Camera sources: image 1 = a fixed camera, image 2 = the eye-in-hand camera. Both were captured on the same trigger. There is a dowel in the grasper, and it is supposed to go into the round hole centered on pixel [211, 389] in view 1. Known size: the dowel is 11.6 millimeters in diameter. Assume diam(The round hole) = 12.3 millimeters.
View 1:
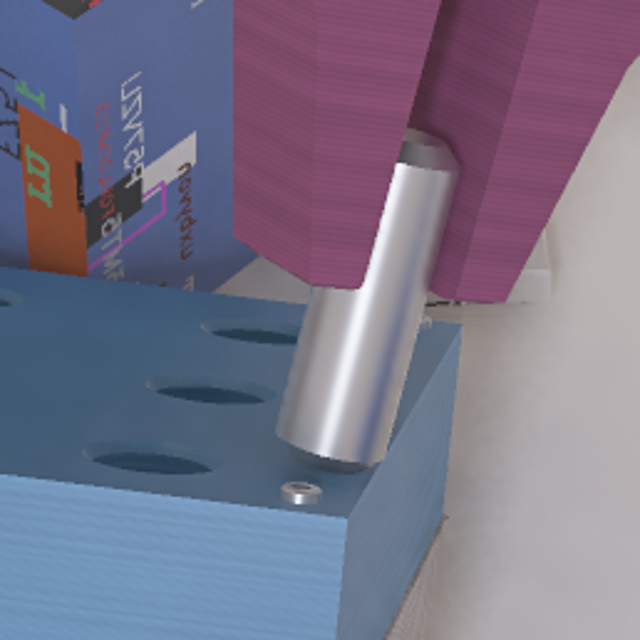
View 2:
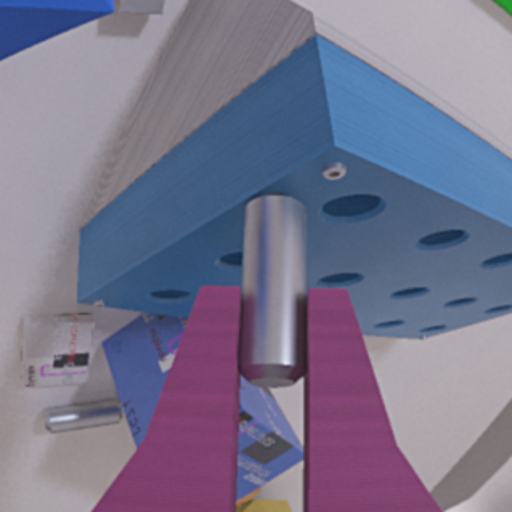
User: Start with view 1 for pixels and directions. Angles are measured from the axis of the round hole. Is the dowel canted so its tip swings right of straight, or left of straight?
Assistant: Left

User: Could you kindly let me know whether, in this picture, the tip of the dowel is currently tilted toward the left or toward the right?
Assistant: The tip is tilted toward the left.

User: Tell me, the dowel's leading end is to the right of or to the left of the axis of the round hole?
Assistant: Right

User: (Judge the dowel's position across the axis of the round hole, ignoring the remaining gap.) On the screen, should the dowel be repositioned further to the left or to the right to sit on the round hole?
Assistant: It should be repositioned further to the left.

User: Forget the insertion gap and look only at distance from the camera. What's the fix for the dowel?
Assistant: Move it away from the camera.

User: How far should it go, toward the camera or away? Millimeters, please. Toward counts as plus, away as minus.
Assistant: -33.1 mm

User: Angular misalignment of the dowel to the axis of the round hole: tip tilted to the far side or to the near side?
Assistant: Far side
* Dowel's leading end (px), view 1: [325, 460]
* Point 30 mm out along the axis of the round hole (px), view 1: [235, 119]
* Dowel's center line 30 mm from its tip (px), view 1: [397, 180]
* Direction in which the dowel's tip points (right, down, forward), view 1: [-0.25, 0.92, 0.30]
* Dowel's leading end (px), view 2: [275, 203]
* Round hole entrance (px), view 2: [244, 261]
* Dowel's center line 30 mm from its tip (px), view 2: [272, 355]
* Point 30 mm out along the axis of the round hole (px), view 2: [252, 381]
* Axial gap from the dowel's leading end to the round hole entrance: 0.07 cm
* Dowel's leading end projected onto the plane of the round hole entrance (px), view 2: [275, 199]
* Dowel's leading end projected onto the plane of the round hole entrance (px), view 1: [324, 467]
